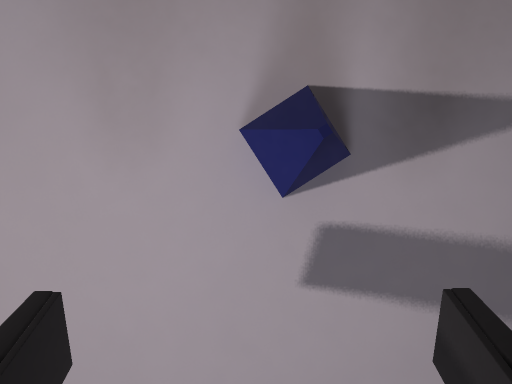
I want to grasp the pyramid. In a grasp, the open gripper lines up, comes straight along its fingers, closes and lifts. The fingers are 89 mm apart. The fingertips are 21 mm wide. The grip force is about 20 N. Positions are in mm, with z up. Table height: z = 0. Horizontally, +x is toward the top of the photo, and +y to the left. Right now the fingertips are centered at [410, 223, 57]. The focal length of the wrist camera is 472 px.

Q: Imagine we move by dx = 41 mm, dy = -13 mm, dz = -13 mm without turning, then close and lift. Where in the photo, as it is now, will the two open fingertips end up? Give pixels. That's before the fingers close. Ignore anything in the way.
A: [131, 156] and [471, 155]

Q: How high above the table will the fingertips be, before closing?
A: 45 mm

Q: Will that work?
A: Yes.

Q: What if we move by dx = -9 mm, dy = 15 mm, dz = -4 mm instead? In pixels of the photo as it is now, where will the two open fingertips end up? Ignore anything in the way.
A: [16, 356] and [371, 353]
